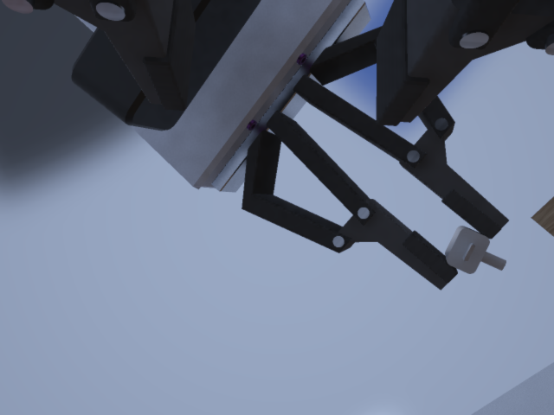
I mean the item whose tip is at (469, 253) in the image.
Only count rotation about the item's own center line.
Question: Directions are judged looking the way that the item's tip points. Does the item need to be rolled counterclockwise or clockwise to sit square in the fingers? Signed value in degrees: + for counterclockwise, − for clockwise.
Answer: 16
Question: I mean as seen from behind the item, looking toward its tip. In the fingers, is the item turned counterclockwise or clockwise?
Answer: clockwise
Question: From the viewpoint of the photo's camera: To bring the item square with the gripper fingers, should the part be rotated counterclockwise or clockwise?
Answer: clockwise
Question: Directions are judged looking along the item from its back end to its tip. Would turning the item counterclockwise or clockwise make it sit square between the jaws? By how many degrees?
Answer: counterclockwise, 16°
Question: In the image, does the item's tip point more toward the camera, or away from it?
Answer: toward
